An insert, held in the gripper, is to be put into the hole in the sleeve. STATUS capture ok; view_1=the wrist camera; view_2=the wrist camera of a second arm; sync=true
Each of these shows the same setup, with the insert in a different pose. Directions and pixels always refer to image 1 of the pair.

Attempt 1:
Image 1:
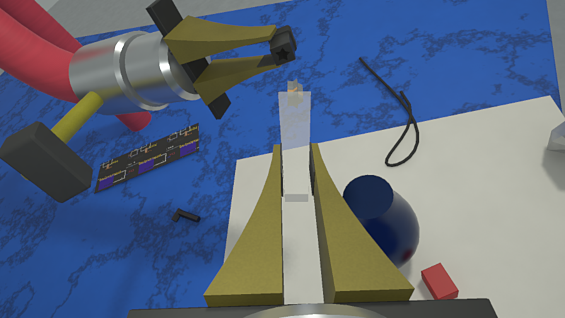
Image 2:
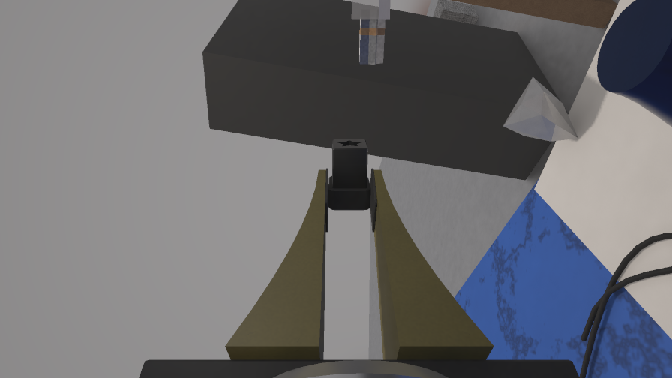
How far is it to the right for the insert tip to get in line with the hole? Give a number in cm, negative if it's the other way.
-0.57
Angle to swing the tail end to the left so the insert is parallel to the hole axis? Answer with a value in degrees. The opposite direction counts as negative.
-2
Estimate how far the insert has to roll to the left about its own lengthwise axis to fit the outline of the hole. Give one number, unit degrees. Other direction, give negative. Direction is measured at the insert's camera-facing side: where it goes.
19
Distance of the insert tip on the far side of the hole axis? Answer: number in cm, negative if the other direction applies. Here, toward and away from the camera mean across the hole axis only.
0.57
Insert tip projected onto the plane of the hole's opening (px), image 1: [292, 62]

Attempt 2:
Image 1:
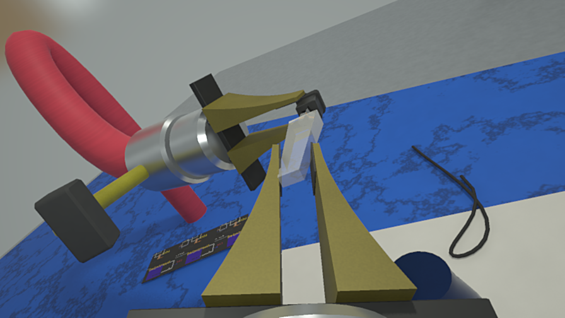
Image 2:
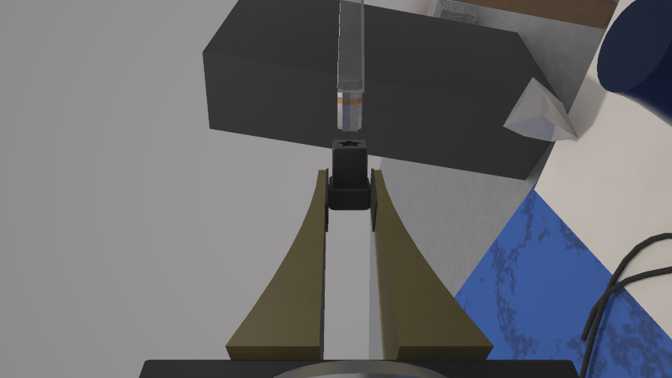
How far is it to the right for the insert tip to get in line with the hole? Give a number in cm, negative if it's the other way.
0.01
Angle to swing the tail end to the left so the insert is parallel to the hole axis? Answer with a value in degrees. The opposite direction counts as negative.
0
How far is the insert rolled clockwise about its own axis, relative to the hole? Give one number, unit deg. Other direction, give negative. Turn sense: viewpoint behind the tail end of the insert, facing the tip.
0
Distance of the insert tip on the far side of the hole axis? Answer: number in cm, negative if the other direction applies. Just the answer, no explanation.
-0.01
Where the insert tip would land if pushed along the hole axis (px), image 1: [308, 113]

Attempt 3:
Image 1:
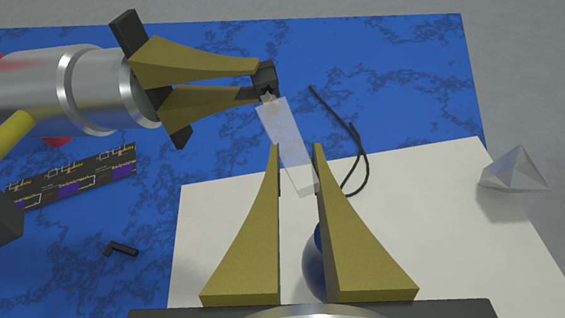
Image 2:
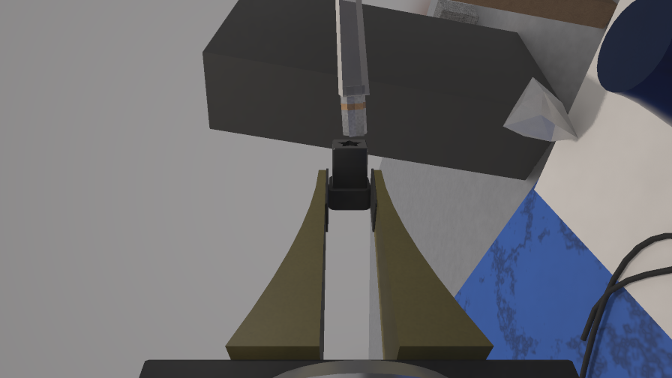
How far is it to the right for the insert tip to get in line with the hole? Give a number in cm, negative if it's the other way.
0.12
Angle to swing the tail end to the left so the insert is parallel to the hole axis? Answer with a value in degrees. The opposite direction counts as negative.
5
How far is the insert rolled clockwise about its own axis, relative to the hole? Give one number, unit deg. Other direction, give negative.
-4
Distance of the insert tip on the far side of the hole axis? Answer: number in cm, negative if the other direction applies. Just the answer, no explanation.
0.21
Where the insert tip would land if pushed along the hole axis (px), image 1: [266, 94]

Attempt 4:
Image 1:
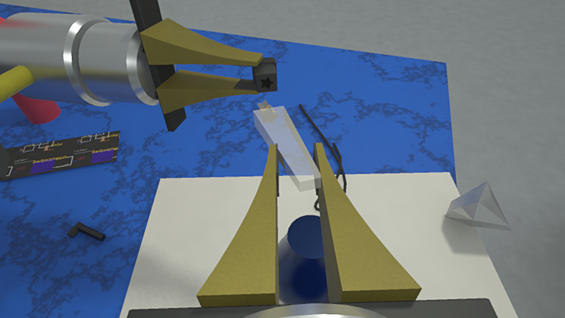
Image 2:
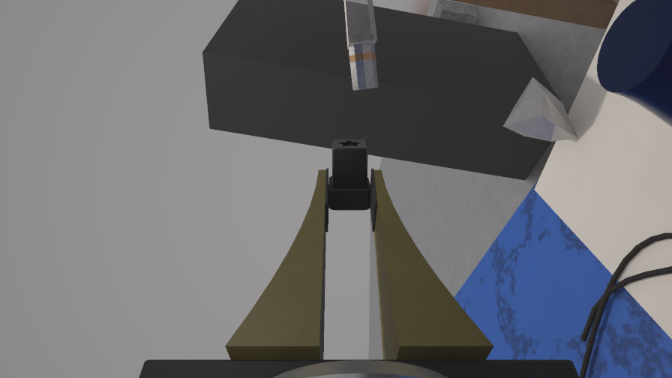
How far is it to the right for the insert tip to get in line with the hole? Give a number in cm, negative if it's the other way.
0.45
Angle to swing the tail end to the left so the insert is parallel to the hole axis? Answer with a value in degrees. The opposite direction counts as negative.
9
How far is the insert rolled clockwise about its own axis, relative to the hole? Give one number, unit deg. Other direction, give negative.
0
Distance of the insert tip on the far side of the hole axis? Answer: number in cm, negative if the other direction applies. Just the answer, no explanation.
0.49
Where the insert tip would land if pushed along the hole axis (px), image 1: [261, 91]

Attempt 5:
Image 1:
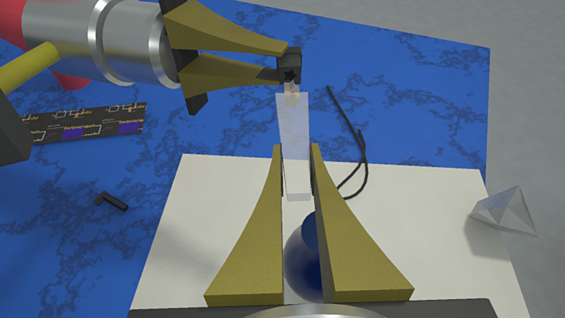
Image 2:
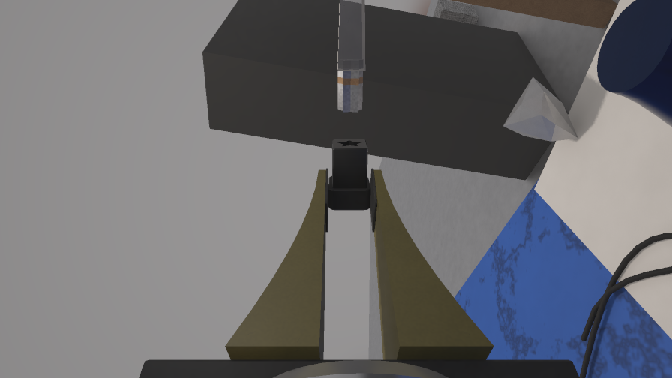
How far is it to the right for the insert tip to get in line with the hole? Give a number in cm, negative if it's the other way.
0.00
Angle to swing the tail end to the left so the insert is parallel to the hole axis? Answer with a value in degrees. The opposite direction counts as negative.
0
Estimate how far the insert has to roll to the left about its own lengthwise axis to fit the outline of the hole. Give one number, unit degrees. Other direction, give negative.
0
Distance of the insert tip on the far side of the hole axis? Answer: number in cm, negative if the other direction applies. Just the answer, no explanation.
0.00
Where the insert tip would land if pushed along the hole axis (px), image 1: [290, 75]

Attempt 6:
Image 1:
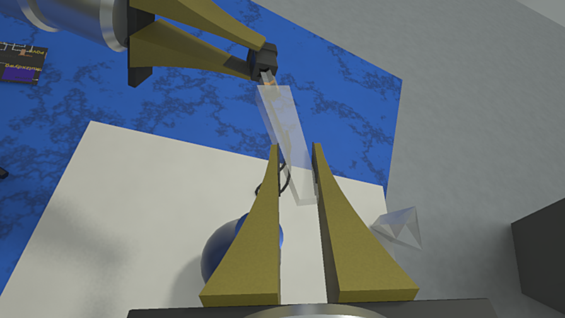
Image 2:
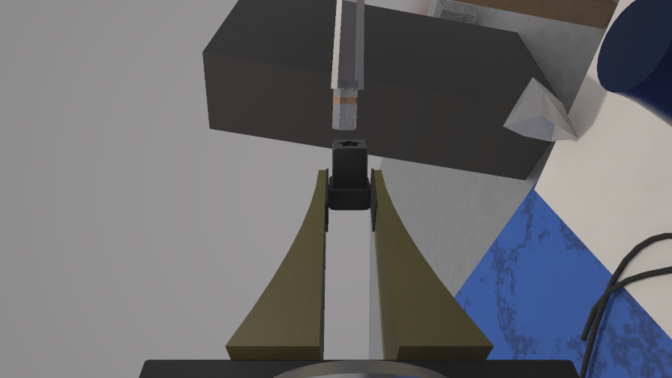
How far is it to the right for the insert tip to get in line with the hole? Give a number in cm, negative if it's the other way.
-0.09
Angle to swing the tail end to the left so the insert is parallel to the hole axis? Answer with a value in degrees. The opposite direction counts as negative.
6
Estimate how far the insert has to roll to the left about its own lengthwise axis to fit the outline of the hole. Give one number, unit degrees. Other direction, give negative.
-8
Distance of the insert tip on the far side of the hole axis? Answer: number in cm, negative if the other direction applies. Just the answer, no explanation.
-0.17
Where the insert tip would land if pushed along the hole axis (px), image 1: [265, 70]
